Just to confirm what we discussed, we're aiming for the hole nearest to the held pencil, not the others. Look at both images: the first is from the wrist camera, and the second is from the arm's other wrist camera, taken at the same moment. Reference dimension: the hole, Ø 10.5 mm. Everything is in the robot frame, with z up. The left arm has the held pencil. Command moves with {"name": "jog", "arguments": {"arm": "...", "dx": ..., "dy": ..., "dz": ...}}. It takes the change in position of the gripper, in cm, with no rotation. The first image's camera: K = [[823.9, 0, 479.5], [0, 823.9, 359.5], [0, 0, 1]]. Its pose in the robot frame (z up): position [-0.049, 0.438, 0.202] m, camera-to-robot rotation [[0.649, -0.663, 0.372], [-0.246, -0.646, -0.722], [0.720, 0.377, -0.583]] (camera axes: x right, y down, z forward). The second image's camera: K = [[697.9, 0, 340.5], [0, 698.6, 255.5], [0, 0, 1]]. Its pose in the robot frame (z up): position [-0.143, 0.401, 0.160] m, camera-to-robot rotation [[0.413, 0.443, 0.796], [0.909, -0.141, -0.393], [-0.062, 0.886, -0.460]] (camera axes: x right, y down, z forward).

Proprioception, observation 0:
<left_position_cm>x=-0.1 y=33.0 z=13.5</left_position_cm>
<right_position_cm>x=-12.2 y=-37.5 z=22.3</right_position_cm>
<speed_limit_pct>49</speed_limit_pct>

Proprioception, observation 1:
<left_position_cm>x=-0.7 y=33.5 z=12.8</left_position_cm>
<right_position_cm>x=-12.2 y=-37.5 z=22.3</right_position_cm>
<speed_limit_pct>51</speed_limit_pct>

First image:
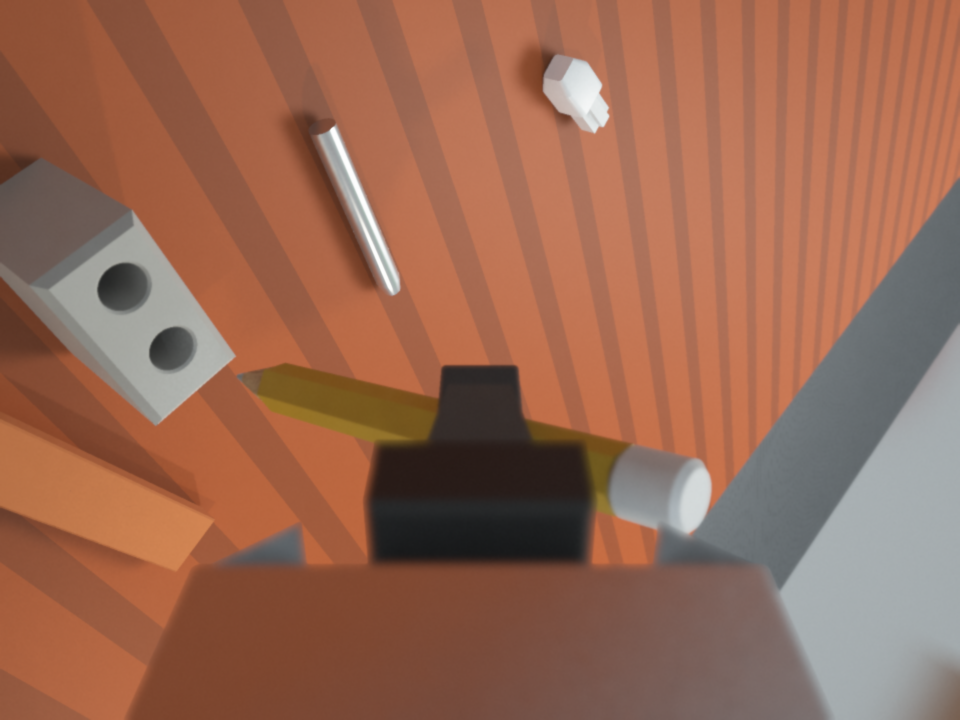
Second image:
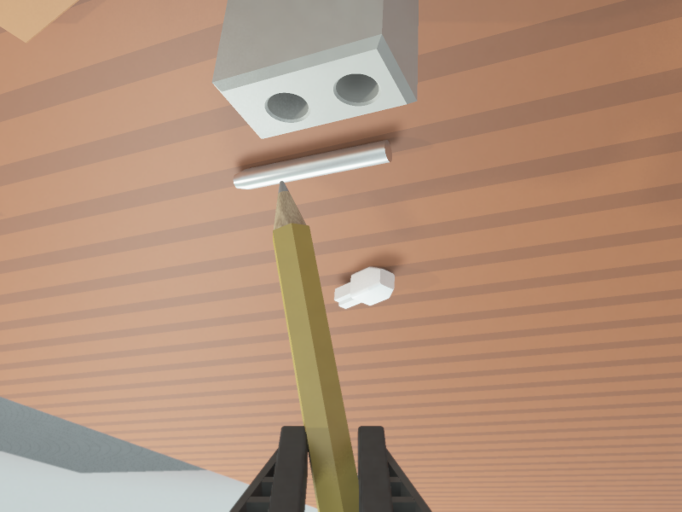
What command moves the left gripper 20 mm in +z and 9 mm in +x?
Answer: {"name": "jog", "arguments": {"arm": "left", "dx": 0.9, "dy": 0.0, "dz": 2.0}}
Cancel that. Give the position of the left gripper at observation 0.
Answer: x=-0.1 y=33.0 z=13.5
